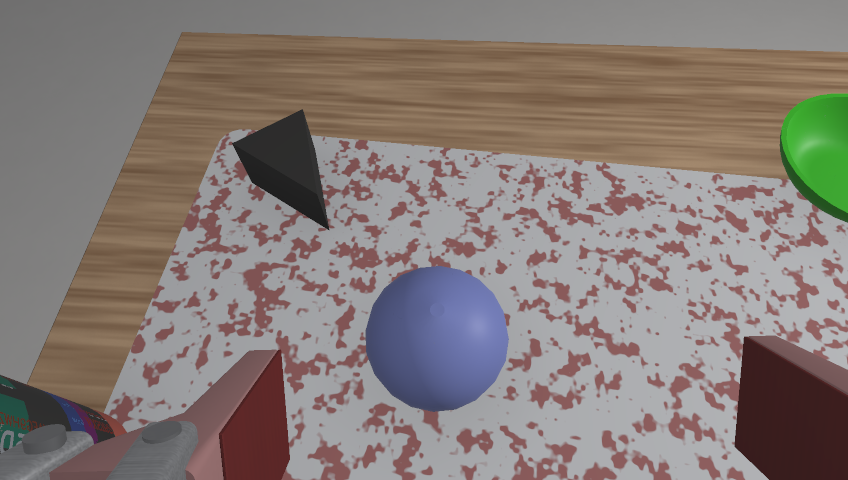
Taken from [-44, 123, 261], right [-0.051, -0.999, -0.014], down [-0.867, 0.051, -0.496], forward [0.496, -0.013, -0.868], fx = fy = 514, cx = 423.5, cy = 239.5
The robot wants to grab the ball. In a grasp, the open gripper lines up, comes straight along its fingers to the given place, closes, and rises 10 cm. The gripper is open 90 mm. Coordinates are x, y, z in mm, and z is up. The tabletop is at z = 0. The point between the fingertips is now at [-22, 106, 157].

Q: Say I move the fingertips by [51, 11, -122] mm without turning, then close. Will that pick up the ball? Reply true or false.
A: true

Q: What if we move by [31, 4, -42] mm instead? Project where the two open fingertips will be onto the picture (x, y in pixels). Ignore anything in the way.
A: [315, 332] and [615, 323]

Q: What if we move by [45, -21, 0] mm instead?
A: [387, 211] and [758, 200]

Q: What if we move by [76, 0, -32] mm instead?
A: [329, 188] and [605, 180]

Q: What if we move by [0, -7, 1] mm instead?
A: [322, 401] and [779, 388]

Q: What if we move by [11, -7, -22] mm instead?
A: [340, 378] and [705, 367]
